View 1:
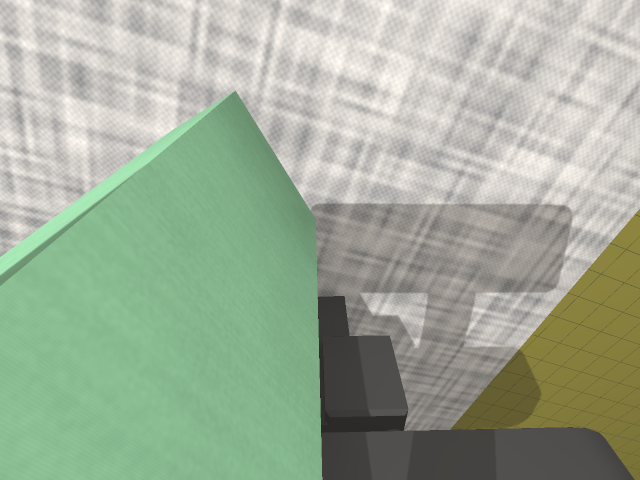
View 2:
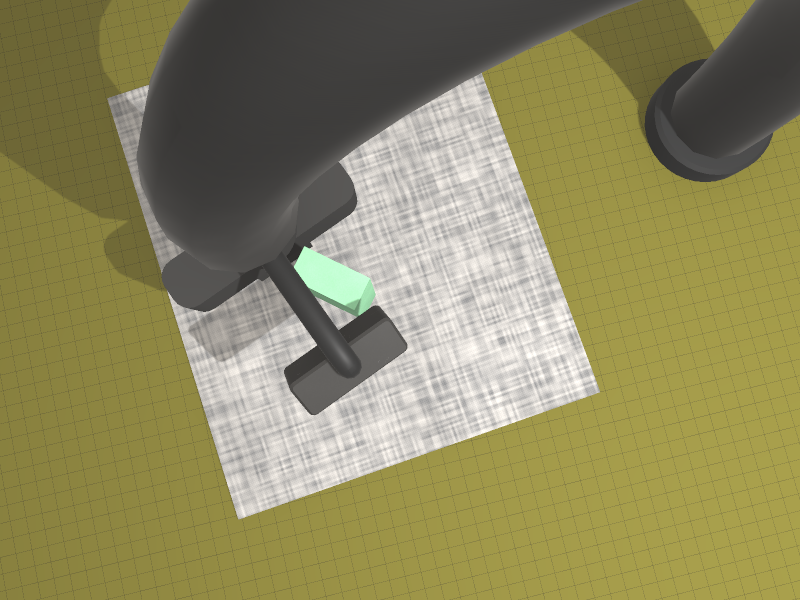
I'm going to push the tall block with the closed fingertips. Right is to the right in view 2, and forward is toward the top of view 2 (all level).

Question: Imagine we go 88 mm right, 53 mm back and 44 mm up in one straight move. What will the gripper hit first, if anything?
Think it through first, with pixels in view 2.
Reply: Path of the gripper's tip: [283, 254] to [402, 322]
Height above the table: 8 mm to 52 mm
After 4 mm, the body of the gripper hits the tall block at [304, 246].
Answer: The tall block
